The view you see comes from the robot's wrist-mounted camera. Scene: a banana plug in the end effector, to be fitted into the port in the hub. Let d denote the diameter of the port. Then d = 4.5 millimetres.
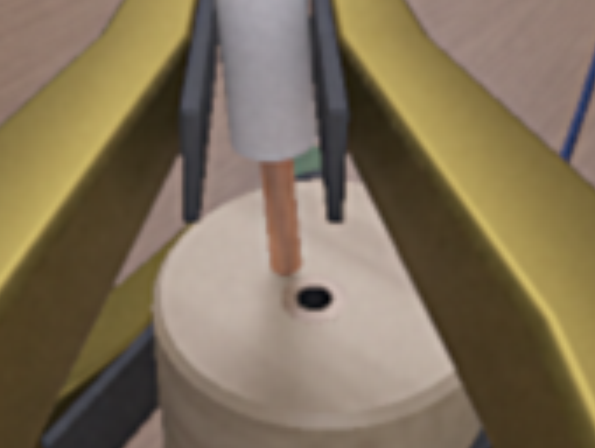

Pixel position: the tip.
[286, 268]
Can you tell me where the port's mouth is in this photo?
[314, 298]
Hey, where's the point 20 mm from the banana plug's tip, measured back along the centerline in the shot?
[272, 120]
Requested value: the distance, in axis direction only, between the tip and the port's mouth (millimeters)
0.2
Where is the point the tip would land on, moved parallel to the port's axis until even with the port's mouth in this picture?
[286, 270]
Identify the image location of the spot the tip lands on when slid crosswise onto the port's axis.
[314, 296]
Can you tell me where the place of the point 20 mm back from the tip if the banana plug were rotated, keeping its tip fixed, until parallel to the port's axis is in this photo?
[280, 119]
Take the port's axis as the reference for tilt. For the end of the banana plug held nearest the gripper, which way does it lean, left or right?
left
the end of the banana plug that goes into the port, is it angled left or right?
right
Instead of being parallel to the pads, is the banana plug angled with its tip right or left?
Right
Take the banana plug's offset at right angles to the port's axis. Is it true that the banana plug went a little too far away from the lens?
Yes
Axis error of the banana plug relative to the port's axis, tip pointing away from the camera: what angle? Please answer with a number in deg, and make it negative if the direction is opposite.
0
